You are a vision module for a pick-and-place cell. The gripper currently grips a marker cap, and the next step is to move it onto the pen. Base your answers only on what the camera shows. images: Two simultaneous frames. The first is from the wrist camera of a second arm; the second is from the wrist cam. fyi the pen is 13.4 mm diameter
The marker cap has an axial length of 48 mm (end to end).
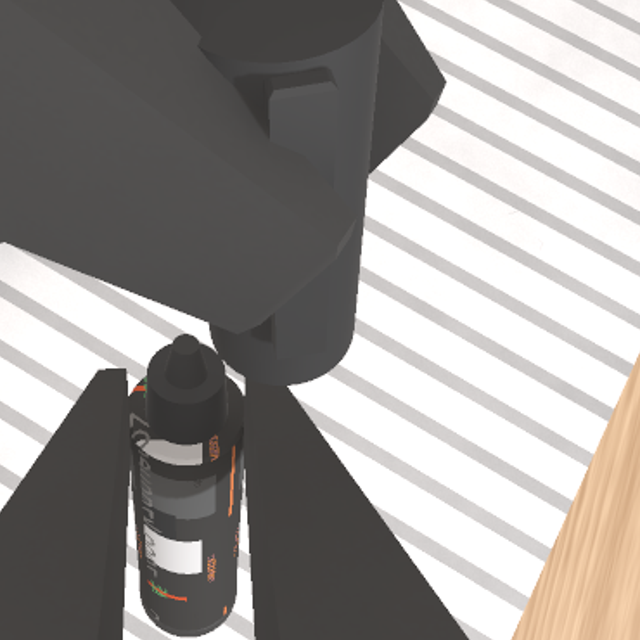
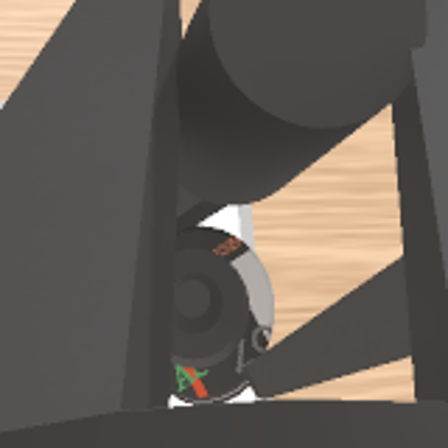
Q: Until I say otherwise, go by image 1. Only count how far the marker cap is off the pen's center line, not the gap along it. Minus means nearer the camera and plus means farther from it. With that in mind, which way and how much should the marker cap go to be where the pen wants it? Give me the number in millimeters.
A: +11.5 mm

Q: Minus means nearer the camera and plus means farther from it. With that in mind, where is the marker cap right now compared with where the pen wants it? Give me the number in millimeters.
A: -11.5 mm

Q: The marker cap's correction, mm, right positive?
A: -12.7 mm

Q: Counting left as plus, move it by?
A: 12.7 mm

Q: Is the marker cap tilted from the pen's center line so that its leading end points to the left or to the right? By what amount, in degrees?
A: 4 degrees right

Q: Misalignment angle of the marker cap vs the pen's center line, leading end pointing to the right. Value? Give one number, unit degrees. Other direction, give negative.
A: 4

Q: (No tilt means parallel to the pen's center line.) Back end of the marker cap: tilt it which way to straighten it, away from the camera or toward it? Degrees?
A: Away from the camera, 7°
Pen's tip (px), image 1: (185, 344)
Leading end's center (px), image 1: (281, 323)
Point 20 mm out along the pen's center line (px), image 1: (184, 246)
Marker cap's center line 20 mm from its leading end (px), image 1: (278, 217)
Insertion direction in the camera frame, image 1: [0.01, 0.76, 0.66]
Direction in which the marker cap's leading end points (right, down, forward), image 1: [0.09, 0.67, 0.74]
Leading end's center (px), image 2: (232, 119)
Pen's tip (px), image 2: (193, 298)
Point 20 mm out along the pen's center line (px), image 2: (187, 283)
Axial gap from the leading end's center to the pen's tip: 18.7 mm
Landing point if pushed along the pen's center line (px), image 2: (233, 149)
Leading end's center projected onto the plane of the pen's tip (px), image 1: (272, 413)
